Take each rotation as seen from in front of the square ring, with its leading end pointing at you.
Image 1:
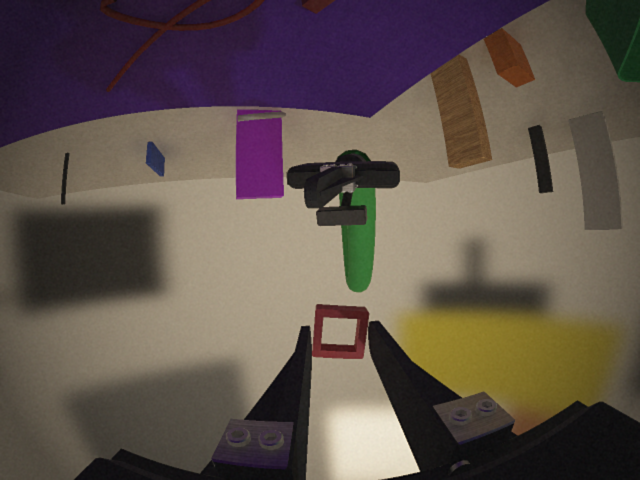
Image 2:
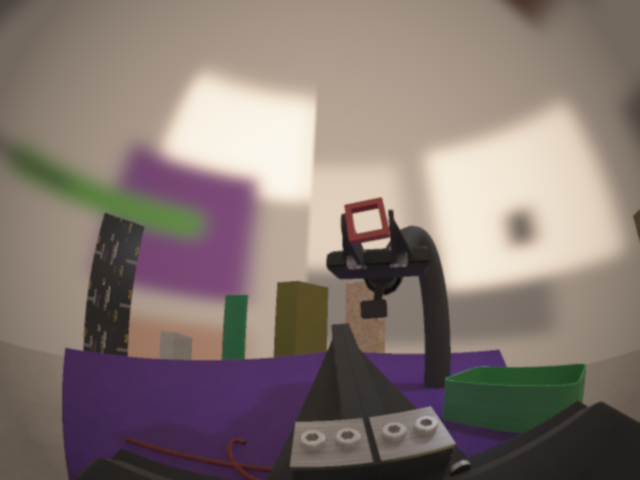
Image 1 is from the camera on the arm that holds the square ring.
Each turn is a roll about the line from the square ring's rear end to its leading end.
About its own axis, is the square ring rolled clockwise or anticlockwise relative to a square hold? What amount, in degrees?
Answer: 8° anticlockwise
